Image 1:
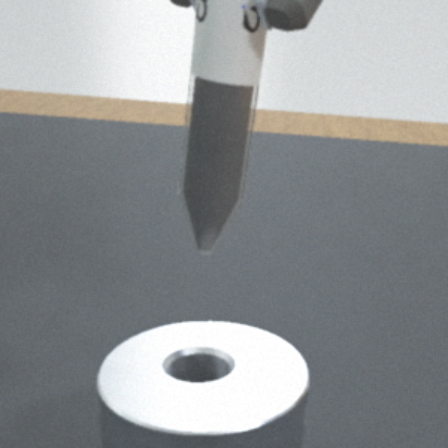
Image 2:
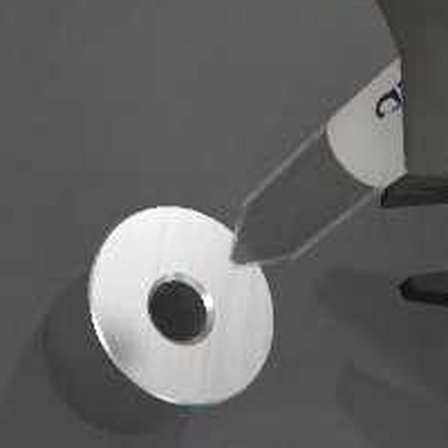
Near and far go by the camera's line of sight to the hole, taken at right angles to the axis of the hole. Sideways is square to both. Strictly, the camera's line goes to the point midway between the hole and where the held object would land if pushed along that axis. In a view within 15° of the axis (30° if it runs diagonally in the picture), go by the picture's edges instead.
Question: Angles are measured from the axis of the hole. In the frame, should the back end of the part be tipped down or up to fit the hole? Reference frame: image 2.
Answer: down

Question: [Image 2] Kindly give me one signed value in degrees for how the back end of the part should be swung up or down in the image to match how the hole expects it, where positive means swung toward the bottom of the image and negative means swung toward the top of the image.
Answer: +4.9°

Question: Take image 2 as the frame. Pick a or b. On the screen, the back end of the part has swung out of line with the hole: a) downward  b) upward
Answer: b

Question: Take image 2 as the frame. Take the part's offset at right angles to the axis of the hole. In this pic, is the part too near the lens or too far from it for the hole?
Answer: Too near

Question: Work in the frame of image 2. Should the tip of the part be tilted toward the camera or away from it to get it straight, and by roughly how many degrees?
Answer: Away from the camera, 3.5°

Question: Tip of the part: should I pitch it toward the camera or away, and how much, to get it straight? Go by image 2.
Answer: Away, 3.5°

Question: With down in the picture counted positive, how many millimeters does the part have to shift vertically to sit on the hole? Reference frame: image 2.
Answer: 1.6 mm
